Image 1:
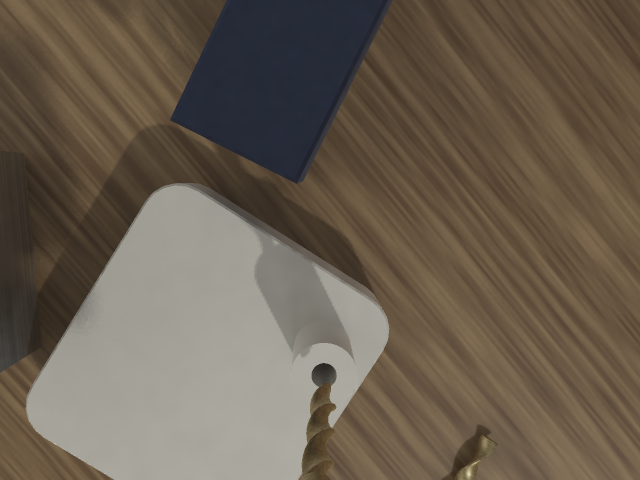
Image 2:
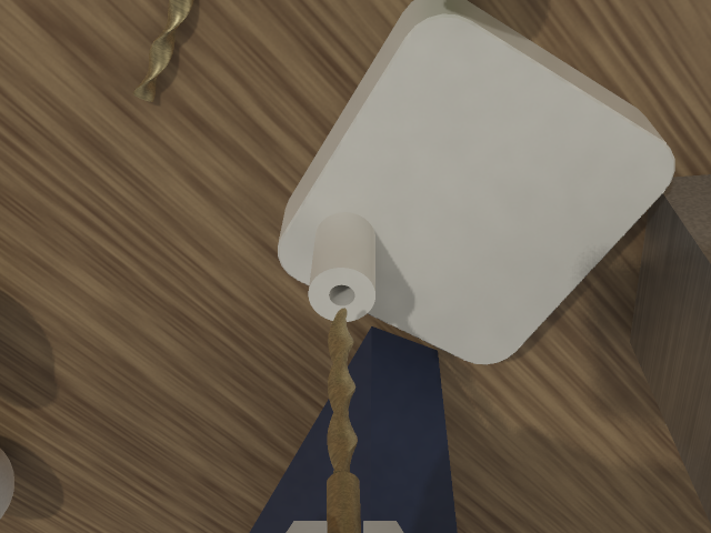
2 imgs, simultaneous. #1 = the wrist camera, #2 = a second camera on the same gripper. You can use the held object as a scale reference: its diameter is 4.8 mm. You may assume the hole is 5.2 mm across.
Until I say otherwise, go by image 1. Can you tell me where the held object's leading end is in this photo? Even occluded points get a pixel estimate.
x=324, y=393
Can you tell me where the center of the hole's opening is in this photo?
x=324, y=375
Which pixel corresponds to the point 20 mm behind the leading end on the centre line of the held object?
x=320, y=433
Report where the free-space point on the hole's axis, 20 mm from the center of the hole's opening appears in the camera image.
x=326, y=409
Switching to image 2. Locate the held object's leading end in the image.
x=340, y=317
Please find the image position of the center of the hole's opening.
x=341, y=295
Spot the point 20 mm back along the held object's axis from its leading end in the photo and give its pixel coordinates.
x=341, y=389
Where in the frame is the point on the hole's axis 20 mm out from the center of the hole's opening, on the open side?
x=337, y=360
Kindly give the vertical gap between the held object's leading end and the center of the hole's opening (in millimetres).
8.6 mm
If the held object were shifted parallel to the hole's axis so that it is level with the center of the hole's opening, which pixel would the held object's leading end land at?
x=342, y=291
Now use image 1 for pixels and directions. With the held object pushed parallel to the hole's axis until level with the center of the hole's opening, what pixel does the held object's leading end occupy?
x=323, y=380
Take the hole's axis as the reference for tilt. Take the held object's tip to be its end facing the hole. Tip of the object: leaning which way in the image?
Right
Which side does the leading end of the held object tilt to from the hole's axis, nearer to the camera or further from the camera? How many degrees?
0°
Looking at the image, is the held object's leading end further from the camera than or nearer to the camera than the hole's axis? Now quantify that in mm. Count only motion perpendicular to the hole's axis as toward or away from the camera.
further, 1.0 mm
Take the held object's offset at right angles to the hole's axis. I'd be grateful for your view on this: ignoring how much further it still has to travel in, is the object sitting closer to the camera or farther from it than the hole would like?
farther
